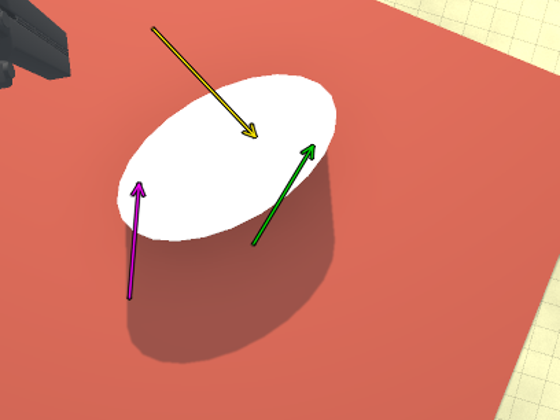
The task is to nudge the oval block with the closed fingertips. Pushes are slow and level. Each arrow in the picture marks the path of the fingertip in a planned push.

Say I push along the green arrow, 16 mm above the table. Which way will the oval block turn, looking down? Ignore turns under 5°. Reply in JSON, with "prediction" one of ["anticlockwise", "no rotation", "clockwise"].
{"prediction": "anticlockwise"}
